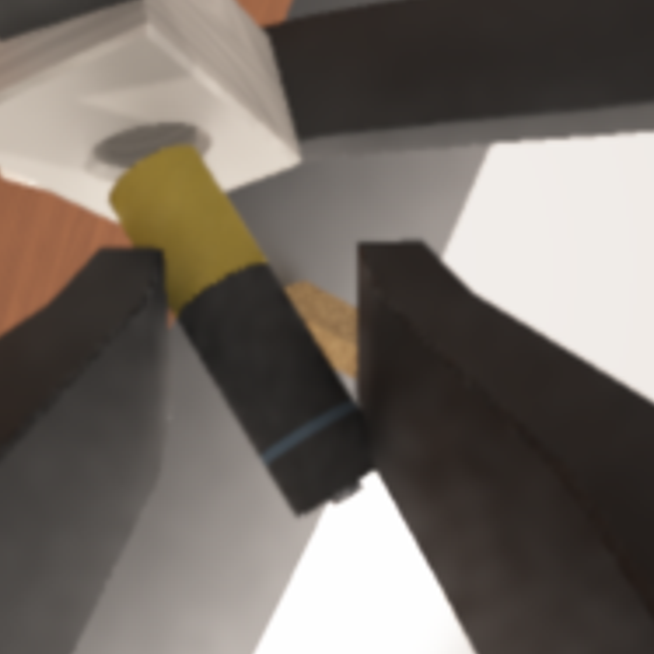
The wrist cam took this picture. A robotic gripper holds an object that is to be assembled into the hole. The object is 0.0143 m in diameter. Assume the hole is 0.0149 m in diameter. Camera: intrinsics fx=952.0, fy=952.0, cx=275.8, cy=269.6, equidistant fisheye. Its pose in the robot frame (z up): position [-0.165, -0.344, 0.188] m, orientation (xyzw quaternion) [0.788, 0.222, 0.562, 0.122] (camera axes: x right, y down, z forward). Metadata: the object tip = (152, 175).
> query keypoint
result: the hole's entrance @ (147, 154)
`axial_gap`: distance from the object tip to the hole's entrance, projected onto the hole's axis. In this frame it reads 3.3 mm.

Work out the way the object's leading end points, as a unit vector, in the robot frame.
[-0.09, 0.48, -0.87]
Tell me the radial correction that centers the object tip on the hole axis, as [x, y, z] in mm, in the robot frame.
[0.2, 0.0, 0.0]
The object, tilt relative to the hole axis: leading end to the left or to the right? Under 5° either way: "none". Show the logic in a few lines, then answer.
Leading end at (152, 175)
50 mm back along its center line: (345, 491)
If it were straight, that would be at (232, 537)
The difference has a component of 121.0 px to the right
At about 7.94 px/mm, that's 121.0 / 7.94 = 15.2 mm
Its rear end leans asin(15.2 / 50) = 18° that way, so its leading end points to the left
Final answer: left
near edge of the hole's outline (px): (143, 131)
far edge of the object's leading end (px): (156, 194)
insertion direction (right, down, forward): [-0.23, -0.93, 0.28]
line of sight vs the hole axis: 65°
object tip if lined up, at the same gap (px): (152, 175)
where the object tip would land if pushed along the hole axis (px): (147, 153)
